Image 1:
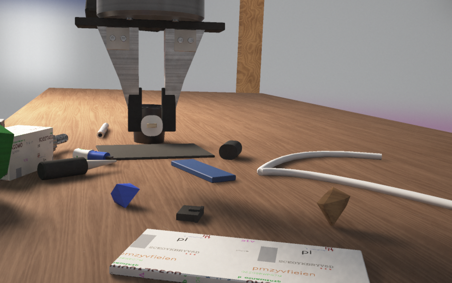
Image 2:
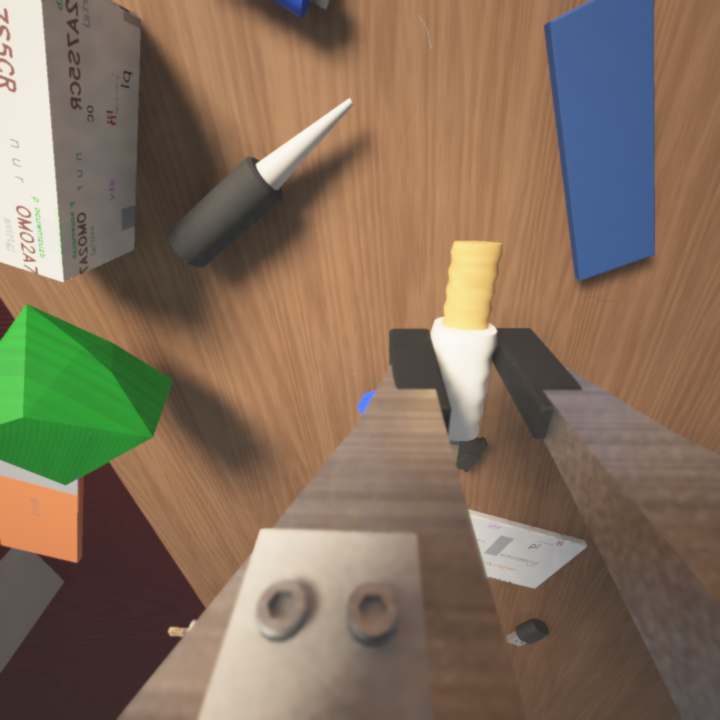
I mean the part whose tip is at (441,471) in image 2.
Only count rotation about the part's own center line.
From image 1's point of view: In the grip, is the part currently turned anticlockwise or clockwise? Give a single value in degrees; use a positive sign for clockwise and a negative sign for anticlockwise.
-1
